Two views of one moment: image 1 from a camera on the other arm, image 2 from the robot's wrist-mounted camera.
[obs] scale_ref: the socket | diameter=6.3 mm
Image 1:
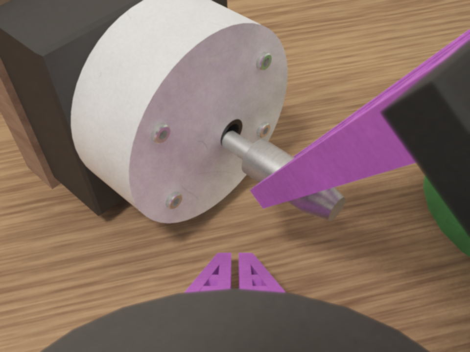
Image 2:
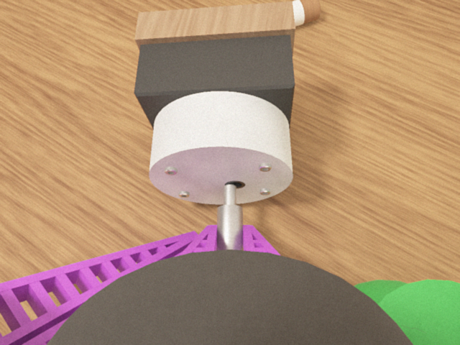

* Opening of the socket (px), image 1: [231, 133]
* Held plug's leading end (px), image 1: [226, 138]
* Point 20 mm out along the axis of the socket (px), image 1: [284, 166]
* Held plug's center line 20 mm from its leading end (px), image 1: [279, 172]
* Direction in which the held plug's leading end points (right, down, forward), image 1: [-0.73, -0.50, 0.47]
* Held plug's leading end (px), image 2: [230, 185]
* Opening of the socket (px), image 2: [235, 184]
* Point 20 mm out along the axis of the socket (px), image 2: [235, 228]
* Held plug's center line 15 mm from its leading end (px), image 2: [230, 217]
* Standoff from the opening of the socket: 0 mm
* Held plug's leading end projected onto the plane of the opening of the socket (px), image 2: [230, 185]
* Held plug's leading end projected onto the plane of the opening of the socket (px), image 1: [226, 137]
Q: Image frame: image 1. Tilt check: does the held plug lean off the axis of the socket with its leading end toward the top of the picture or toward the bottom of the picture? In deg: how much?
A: 0 deg
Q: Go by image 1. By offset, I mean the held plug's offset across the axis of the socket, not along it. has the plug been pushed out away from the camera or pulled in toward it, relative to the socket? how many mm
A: pulled in toward the camera, 1 mm
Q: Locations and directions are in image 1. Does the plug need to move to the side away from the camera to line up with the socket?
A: Yes
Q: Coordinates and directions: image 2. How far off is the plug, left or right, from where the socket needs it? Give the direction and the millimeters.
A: 2 mm left
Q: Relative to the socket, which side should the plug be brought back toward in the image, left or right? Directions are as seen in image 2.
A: Right
